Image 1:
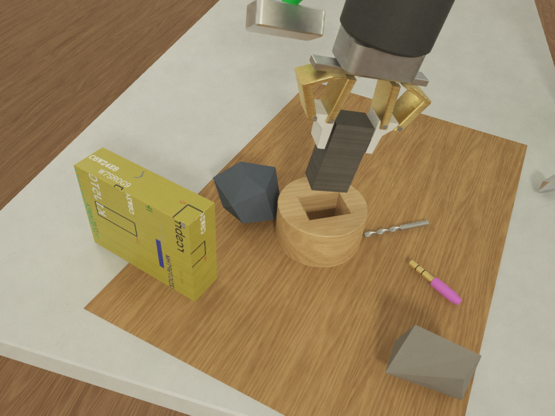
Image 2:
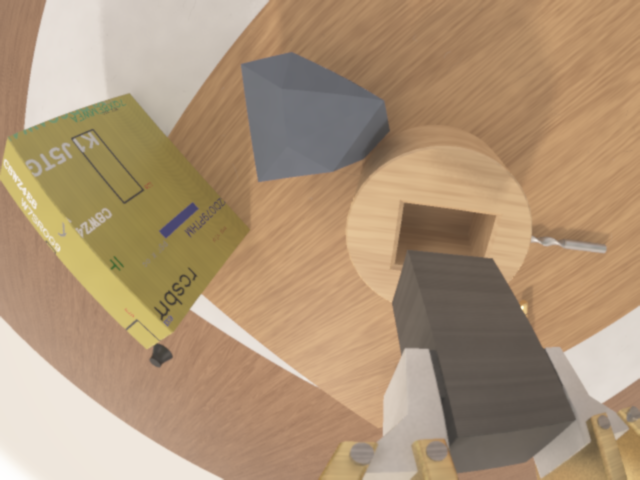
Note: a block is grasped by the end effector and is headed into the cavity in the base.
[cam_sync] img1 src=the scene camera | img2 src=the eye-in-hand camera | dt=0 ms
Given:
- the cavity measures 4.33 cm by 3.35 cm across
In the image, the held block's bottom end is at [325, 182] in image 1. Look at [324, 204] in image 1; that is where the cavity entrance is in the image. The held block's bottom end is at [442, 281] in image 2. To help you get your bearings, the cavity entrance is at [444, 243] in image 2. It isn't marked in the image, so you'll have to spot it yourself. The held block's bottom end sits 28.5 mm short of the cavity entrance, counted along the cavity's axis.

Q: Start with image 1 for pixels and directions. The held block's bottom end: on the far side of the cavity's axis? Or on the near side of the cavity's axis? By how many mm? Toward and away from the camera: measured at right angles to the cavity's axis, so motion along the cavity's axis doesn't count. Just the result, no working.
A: near side, 2 mm
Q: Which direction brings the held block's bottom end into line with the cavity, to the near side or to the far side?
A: far side
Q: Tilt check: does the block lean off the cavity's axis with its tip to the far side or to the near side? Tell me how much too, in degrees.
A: near side, 4°
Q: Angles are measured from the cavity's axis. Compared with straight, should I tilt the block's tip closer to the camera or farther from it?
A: Farther from the camera.
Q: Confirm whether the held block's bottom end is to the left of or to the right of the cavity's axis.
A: left
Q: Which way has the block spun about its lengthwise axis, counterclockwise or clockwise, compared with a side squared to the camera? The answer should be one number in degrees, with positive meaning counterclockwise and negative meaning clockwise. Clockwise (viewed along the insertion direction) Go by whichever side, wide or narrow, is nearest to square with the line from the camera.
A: 29
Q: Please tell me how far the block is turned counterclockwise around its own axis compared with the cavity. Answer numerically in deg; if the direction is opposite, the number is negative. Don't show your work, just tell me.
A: -5
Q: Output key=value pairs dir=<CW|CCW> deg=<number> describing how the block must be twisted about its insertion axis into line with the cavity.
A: dir=CCW deg=5
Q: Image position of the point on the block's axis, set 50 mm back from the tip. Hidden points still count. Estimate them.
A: [343, 139]
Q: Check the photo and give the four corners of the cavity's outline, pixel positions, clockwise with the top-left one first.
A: [299, 196], [339, 190], [351, 212], [309, 218]
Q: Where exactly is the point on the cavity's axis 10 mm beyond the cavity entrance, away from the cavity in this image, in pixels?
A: [326, 196]
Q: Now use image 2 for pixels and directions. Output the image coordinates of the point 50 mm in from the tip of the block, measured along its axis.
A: [479, 387]
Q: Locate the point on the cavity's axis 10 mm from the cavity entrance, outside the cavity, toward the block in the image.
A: [446, 254]
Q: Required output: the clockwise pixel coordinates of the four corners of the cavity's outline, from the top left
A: [403, 204], [497, 217], [479, 277], [394, 266]
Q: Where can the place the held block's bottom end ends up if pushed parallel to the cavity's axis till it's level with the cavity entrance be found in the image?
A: [437, 243]
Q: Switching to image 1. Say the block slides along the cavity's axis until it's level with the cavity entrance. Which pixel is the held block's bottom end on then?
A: [322, 204]
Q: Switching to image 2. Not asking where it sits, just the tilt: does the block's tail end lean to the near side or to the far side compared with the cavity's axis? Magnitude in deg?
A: far side, 4°
